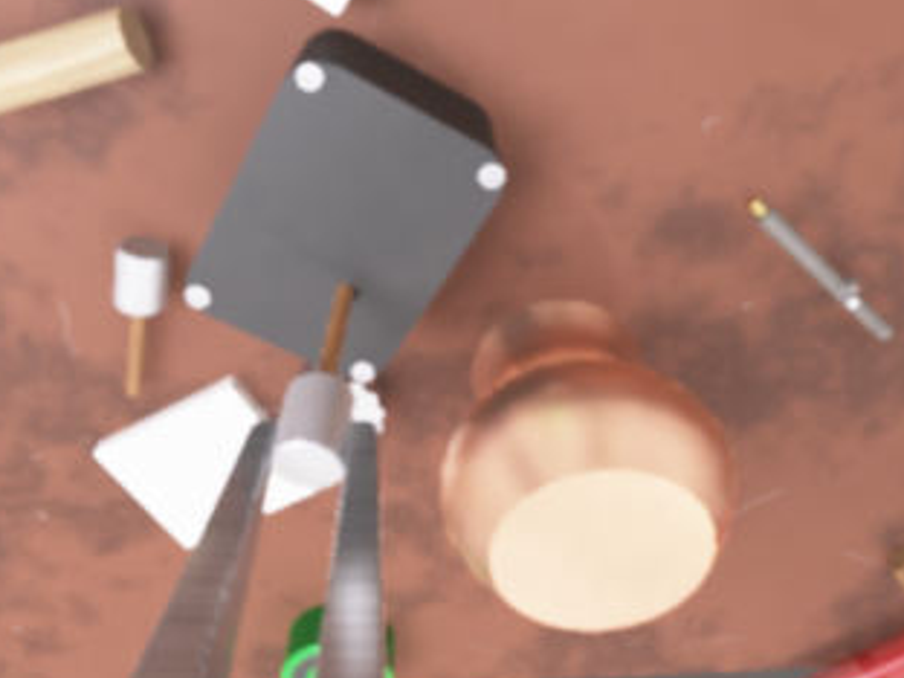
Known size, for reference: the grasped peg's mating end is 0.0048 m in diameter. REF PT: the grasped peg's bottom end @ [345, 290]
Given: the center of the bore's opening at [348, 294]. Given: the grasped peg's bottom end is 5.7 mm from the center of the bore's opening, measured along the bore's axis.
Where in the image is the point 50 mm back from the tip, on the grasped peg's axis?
[313, 435]
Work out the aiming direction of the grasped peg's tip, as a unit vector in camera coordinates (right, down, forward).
[0.07, -0.62, 0.78]
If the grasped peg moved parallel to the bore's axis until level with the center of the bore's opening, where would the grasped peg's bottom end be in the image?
[347, 280]
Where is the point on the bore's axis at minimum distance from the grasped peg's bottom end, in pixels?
[346, 305]
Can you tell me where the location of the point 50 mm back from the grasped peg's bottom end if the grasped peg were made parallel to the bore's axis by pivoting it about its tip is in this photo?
[325, 406]
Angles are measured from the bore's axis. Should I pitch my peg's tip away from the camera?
Yes.
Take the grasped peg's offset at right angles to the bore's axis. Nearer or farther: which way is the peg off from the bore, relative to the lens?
Nearer
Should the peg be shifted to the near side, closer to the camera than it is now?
No
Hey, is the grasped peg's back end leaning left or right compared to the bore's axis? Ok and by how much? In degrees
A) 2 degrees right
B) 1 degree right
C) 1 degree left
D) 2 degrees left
D
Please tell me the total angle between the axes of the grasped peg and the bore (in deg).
11 degrees
